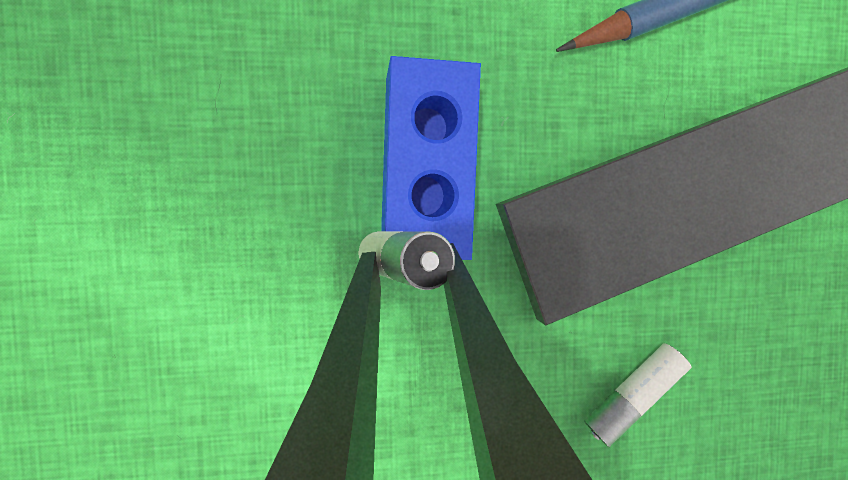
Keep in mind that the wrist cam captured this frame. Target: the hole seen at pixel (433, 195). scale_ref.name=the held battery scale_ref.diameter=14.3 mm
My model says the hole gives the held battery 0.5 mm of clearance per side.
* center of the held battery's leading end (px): (379, 252)
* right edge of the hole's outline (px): (455, 195)
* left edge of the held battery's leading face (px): (358, 253)
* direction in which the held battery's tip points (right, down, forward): [-0.34, -0.01, 0.94]
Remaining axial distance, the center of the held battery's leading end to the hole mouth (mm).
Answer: Unclear from nearly end-on: roughly 0 to 10 mm. A look from the side would settle it.
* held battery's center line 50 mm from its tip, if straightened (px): (386, 274)
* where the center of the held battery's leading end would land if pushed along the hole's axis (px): (378, 251)
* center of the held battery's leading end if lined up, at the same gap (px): (434, 195)
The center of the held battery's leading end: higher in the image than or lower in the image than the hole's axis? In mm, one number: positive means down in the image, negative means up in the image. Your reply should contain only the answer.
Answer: 19.4
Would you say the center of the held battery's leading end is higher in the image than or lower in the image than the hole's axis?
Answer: lower
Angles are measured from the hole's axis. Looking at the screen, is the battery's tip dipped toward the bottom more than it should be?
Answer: Yes
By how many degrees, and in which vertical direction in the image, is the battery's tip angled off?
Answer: 3.5° down
